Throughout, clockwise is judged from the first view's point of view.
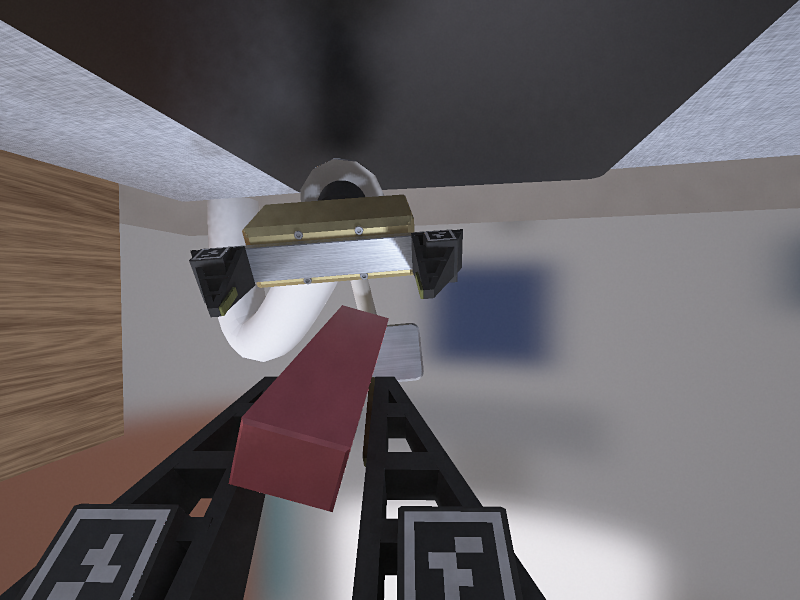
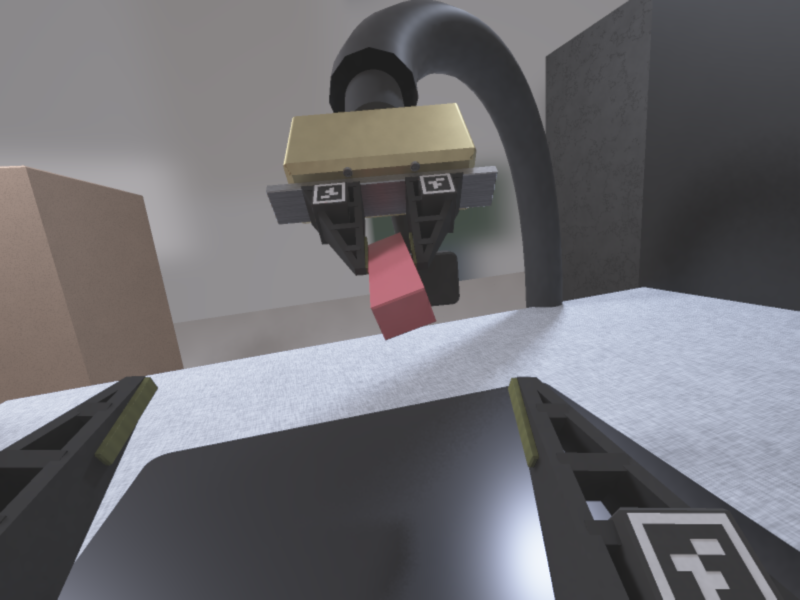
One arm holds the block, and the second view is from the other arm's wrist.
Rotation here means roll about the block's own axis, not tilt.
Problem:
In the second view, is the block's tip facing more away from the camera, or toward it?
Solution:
toward

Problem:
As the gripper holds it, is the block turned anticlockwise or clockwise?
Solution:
clockwise
